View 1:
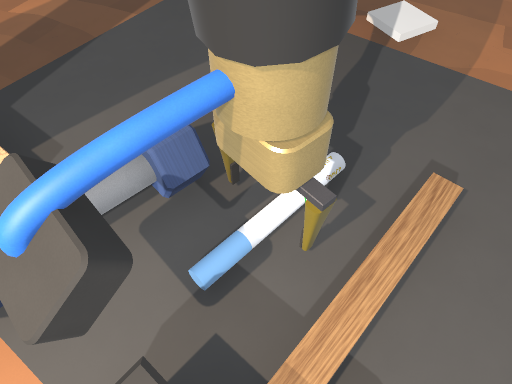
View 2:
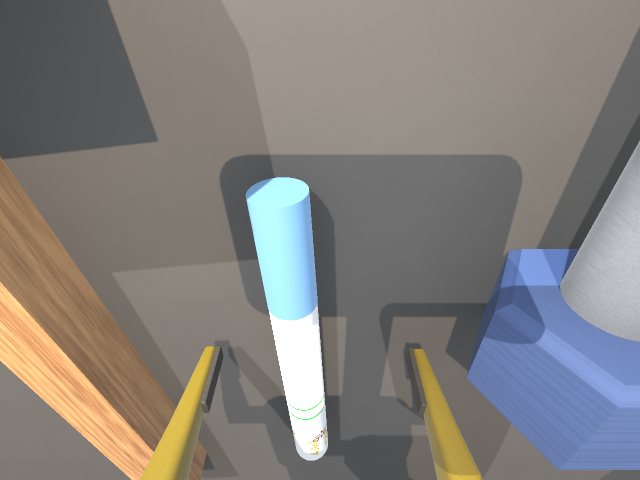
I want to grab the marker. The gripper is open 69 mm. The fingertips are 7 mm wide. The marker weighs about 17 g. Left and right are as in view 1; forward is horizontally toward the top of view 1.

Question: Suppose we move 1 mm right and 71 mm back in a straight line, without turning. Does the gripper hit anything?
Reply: Yes.
